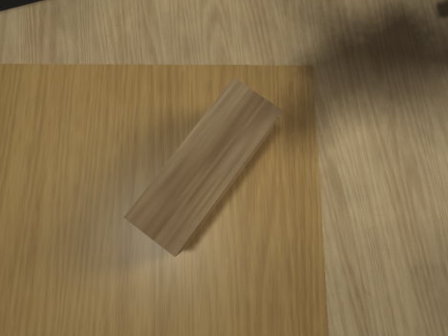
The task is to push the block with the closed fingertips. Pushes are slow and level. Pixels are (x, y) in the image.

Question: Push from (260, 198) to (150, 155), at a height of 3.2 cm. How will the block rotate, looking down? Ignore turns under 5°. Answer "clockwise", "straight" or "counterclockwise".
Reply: clockwise
